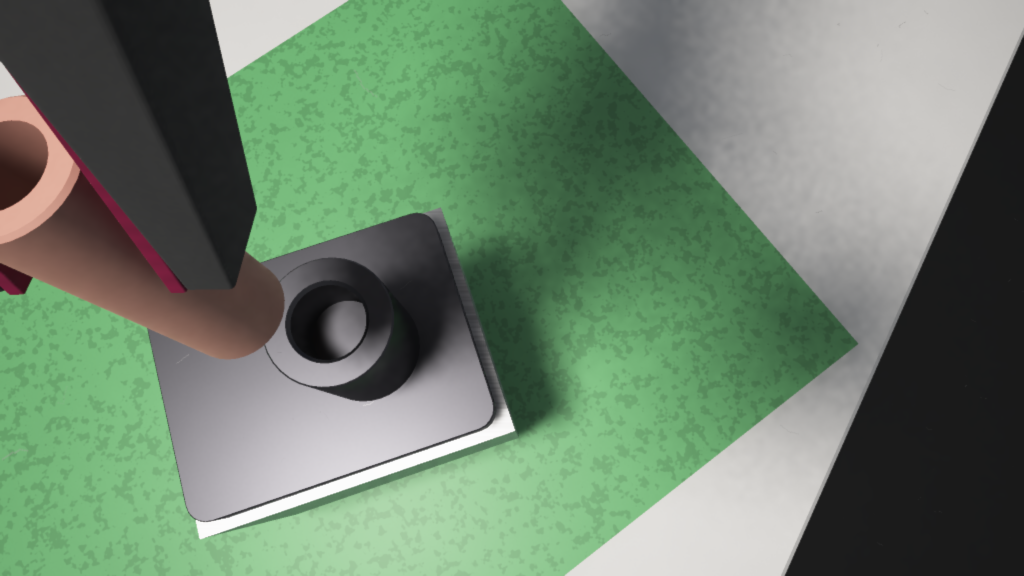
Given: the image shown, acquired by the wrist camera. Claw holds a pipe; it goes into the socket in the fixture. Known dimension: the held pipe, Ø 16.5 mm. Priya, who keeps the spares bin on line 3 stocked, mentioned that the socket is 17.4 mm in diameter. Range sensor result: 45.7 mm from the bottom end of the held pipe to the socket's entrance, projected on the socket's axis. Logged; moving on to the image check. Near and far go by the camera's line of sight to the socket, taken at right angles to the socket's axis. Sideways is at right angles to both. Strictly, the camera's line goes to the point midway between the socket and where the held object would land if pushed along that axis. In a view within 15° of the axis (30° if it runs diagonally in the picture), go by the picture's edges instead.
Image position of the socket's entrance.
(327, 321)

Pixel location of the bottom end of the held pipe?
(235, 309)

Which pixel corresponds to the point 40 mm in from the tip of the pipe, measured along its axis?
(59, 202)

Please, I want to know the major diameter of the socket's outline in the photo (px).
78 px

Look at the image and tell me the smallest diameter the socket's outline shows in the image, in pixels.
73 px

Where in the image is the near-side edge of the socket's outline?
(359, 339)

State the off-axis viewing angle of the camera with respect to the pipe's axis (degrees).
31.9°

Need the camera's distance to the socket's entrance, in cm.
16.6 cm

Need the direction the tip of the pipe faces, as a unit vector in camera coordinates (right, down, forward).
[0.10, 0.32, 0.94]

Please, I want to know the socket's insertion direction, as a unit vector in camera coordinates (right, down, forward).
[0.03, 0.23, 0.97]

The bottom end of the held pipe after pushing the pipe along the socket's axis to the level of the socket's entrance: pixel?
(318, 350)

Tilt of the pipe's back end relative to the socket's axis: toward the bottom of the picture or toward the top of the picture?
Up

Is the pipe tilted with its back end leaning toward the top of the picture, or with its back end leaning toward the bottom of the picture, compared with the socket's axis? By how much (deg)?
Up, 2.3°

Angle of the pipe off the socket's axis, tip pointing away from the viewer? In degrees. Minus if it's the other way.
-6.5

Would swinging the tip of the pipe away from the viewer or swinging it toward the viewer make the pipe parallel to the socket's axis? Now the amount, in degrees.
Away, 6.5°
